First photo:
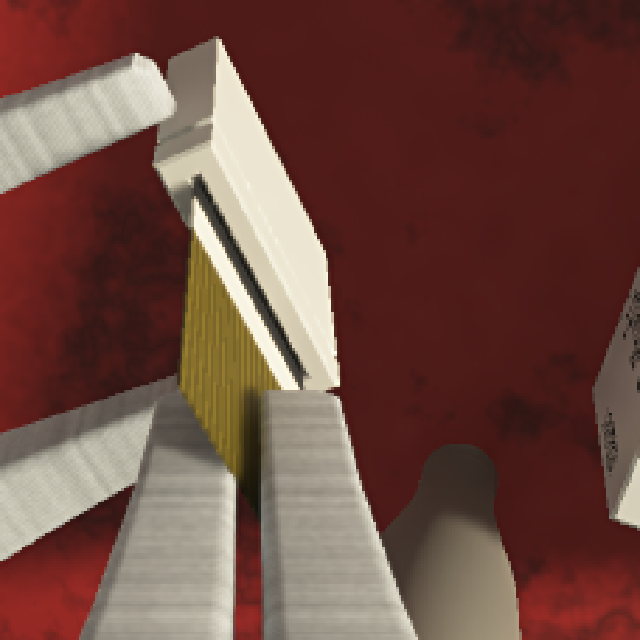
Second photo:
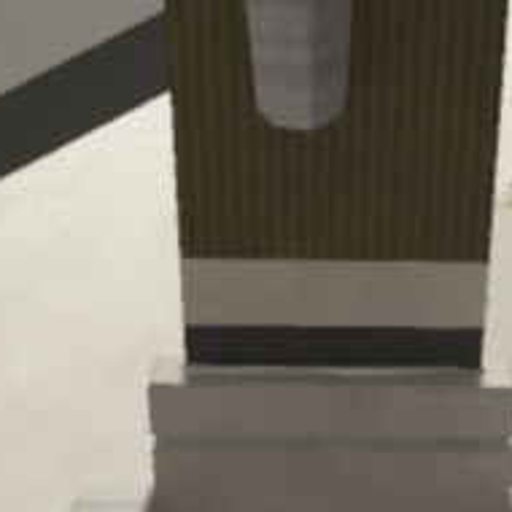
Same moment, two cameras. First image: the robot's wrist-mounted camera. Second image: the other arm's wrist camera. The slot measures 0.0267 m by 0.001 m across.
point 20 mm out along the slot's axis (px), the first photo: [251, 390]
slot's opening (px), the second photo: [333, 369]
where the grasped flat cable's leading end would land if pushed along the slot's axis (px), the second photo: [333, 370]
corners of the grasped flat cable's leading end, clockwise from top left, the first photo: [195, 187], [200, 185], [301, 374], [297, 375]
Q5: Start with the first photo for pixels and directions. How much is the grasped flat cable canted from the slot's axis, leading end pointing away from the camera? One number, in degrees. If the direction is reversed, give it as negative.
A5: 0
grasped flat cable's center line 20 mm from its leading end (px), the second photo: [335, 143]
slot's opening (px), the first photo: [251, 283]
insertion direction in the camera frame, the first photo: [-0.01, -0.53, 0.85]
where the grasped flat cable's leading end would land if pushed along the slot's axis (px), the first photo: [250, 283]
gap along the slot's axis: 0.4 mm
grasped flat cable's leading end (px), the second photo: [333, 365]
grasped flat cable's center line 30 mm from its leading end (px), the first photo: [251, 460]
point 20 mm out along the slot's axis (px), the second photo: [335, 148]
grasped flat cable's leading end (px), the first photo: [250, 285]
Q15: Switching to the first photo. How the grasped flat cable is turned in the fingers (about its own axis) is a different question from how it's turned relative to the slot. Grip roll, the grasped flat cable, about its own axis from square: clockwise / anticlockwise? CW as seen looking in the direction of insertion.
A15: anticlockwise
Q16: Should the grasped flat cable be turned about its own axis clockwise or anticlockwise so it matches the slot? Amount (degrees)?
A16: 0 degrees
